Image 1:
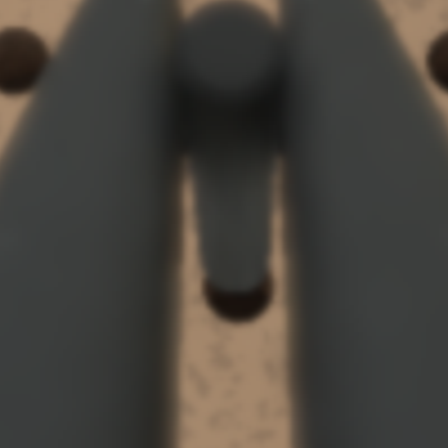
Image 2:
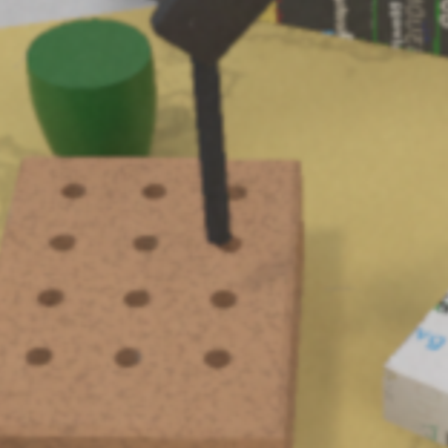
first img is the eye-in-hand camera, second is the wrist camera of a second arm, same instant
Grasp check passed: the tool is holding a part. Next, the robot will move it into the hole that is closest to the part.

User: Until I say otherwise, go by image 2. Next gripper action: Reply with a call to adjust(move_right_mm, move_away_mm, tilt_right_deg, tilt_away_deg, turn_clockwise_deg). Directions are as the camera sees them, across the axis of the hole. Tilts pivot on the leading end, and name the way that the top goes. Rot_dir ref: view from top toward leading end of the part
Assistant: adjust(0.0, 0.2, 0, 0, 0)
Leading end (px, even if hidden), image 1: (235, 256)
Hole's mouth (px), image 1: (238, 286)
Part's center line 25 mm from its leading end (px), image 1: (233, 185)
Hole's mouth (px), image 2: (223, 299)
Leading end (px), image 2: (219, 239)
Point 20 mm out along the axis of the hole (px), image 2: (216, 208)
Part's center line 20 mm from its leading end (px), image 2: (211, 141)
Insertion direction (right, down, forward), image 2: [0.00, 0.67, 0.75]
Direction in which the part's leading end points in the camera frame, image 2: [0.00, 0.67, 0.75]
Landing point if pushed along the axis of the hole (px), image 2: (223, 299)
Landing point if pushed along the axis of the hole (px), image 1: (236, 286)
